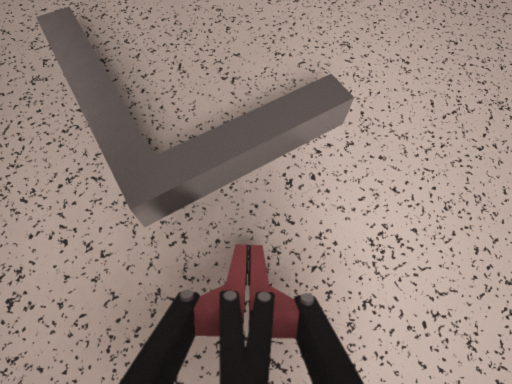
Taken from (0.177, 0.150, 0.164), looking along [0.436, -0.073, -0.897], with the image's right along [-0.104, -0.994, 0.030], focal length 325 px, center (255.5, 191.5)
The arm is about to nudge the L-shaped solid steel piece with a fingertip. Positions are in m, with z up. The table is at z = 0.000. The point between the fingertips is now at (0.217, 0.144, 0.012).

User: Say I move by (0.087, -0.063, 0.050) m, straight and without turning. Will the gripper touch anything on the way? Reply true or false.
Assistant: false

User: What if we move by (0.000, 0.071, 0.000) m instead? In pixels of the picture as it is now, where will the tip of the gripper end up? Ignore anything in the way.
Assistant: (94, 270)
